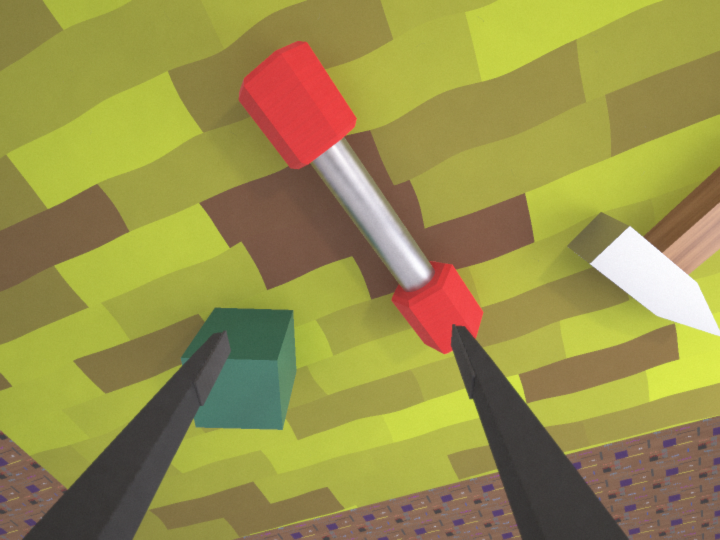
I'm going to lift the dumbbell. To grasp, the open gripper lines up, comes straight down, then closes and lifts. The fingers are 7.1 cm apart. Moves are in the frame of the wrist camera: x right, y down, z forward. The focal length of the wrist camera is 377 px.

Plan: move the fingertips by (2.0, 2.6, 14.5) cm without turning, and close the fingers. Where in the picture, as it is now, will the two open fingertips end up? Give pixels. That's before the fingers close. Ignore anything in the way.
(328, 338) and (429, 335)

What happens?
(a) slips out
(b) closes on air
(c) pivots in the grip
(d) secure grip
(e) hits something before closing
e

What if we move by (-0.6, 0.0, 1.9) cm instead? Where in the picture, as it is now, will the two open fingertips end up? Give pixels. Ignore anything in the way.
(231, 331) and (423, 325)

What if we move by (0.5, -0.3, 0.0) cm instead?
(243, 331) and (466, 325)
